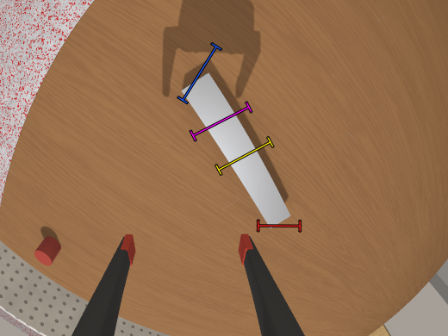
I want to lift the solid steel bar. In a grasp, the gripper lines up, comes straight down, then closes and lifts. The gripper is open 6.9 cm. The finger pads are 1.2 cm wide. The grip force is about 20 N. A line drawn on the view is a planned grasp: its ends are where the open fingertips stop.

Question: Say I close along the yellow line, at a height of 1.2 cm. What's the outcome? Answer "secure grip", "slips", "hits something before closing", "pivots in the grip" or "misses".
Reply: secure grip
